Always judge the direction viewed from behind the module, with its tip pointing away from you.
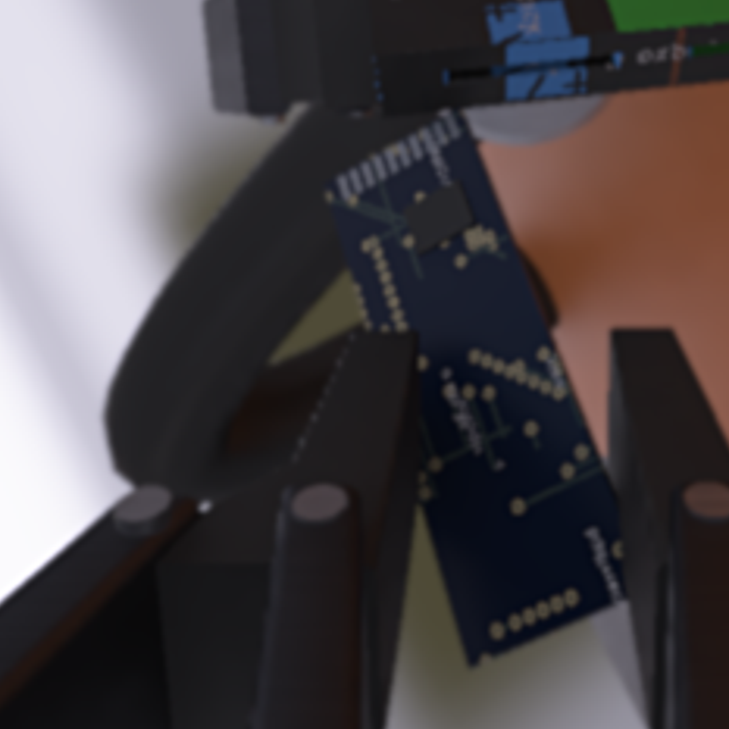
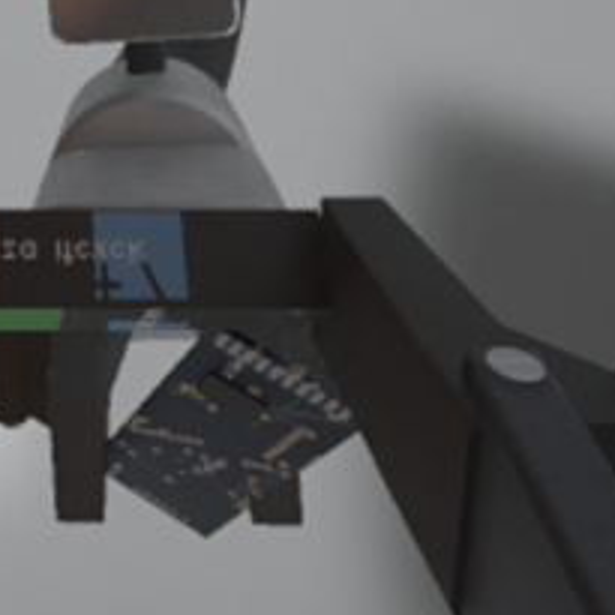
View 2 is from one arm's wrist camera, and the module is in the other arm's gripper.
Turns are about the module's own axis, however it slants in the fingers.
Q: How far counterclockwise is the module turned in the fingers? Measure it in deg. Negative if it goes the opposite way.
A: 25
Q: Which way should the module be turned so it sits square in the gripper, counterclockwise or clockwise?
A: clockwise
